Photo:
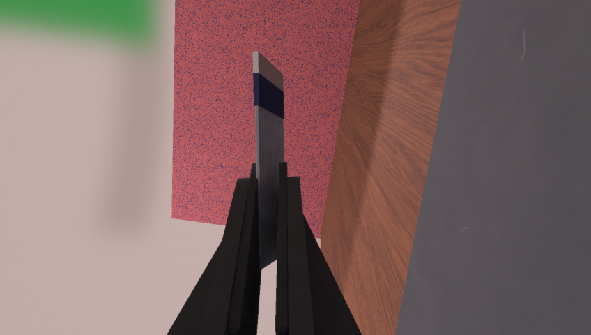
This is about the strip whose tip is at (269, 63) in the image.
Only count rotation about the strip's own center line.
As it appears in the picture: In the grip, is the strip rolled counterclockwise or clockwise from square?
counterclockwise
